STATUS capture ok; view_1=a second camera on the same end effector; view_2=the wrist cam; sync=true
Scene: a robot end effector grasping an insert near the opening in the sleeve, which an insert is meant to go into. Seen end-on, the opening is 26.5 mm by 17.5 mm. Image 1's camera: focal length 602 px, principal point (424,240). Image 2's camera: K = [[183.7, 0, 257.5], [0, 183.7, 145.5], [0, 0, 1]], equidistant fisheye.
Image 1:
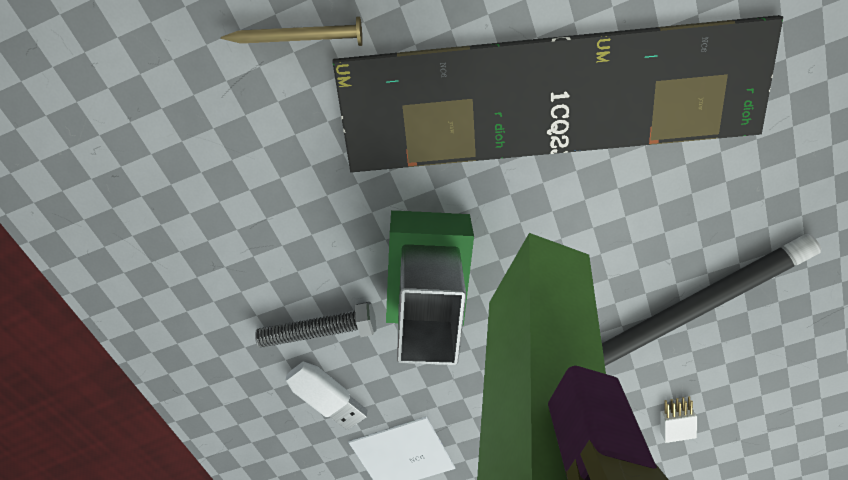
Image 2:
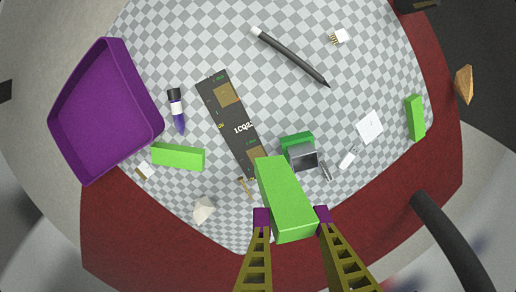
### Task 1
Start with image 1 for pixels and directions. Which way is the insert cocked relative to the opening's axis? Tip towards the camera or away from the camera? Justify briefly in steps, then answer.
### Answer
If it were straight, the insert would be seen about 34° from end-on
It's seen about 40° from end-on
Its rear end leans 40 - 34 = 6° away from the camera, so its tip points towards the camera
Final answer: Towards
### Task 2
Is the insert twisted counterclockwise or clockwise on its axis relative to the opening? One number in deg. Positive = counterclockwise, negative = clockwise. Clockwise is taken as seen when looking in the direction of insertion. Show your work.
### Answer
Across its tip, its midline runs from (510,268) to (562,286)
Matched to the opening, that would run from (508,273) to (565,281)
So it's rolled about 16° clockwise
Final answer: -16
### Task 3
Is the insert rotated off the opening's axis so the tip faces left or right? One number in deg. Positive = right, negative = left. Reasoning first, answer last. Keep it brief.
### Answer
Tip at (537,277)
50 mm back along its center line: (541,446)
If it were straight, that would be at (587,423)
The difference has a component of 47.2 px left
At about 5.44 px/mm, that's 47.2 / 5.44 = 8.7 mm
Its rear end leans asin(8.7 / 50) = 10° that way, so its tip points right
Final answer: 10
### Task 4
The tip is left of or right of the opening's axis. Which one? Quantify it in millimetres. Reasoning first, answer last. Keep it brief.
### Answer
Tip at (537,277), opening at (430,328)
Gap along the axis ≈ 22.9 mm
Pushed straight in, it lands at (522,235)
Its miss has a component of 106.2 px right
Scale that way ≈ 3.33 px/mm
Offset = 106.2 / 3.33 = 31.9 mm
Final answer: Right, 31.9 mm
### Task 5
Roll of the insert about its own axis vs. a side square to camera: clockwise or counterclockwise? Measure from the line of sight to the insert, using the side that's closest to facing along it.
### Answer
Clockwise
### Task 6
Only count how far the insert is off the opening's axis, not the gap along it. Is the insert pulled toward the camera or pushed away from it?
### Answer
pulled
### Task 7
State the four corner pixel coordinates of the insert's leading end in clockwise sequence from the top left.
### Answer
(530,234), (585,253), (542,316), (492,299)
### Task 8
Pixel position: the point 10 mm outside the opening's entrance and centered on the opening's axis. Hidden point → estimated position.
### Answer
(431,349)
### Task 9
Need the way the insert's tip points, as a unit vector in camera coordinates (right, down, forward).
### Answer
[0.13, -0.59, 0.80]
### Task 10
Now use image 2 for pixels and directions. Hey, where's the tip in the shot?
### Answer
(268,163)
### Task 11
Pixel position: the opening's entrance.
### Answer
(305,162)
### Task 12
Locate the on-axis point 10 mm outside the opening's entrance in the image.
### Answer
(307,168)
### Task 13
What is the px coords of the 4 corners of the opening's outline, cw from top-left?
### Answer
(291,159), (316,152), (318,166), (294,172)
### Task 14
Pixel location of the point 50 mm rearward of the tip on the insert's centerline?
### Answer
(287,207)
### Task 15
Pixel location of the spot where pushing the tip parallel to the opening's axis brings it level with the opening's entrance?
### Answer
(266,151)
